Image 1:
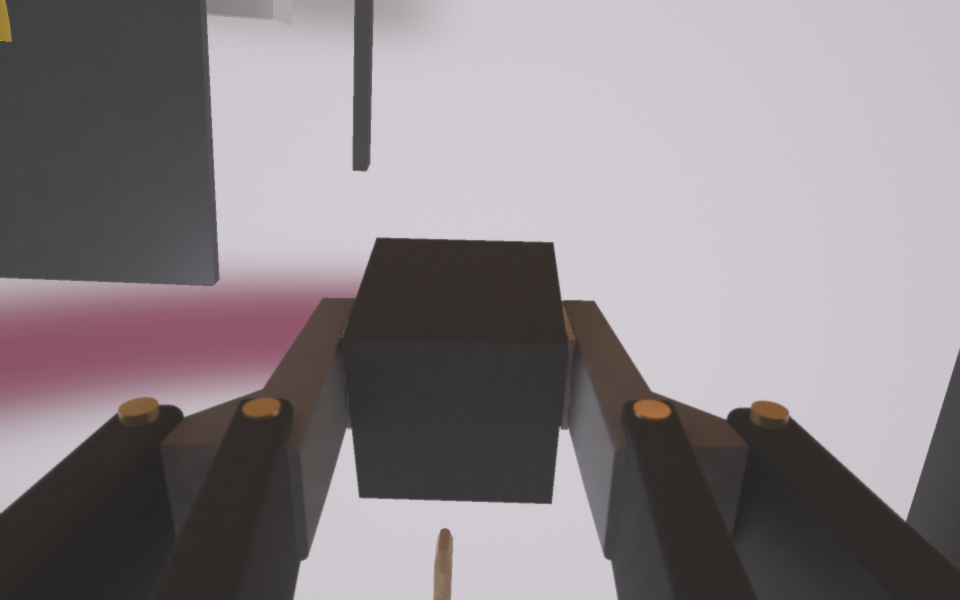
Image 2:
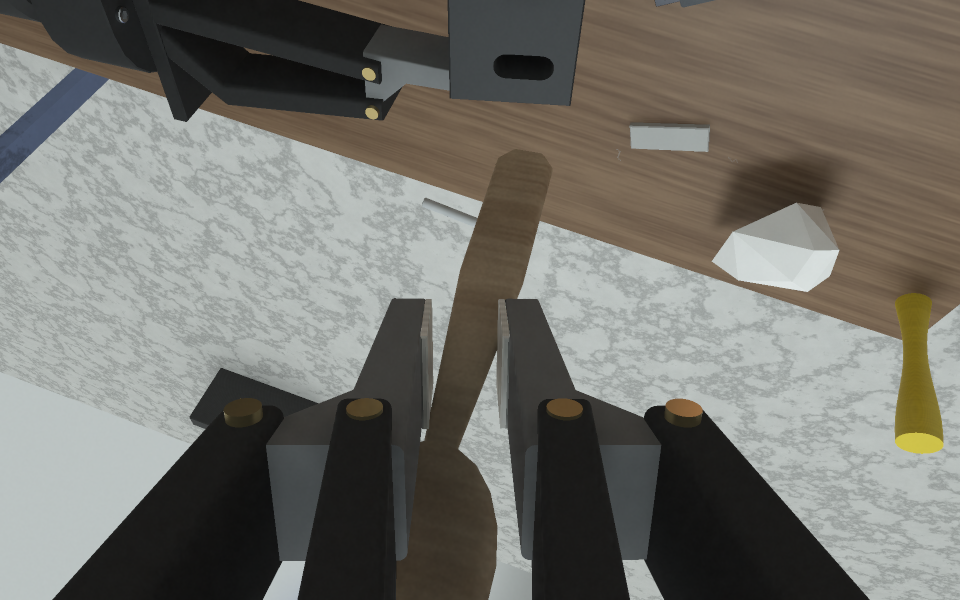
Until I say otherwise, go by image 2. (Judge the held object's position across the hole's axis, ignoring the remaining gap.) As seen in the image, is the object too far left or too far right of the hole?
Too far right

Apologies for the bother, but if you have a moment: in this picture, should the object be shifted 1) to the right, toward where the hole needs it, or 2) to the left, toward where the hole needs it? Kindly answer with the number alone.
2

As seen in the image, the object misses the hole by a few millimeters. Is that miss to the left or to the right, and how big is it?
To the right, 2.5 mm

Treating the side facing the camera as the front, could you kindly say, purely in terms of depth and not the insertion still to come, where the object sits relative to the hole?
In front of it

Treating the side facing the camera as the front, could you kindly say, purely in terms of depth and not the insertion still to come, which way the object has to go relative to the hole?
Toward the back

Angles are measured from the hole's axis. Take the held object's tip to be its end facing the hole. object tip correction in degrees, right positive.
-9

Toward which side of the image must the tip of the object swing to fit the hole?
Left

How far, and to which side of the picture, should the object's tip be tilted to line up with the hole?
9° to the left
